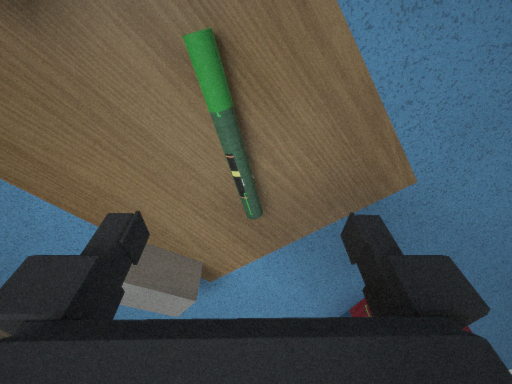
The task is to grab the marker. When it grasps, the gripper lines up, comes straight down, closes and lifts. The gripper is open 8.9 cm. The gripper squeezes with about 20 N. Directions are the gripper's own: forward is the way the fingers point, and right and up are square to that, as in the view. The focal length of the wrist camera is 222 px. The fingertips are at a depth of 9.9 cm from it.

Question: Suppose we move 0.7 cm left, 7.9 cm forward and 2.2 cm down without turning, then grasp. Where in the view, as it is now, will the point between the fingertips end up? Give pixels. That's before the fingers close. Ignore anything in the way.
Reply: [238, 165]

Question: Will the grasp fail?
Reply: No.
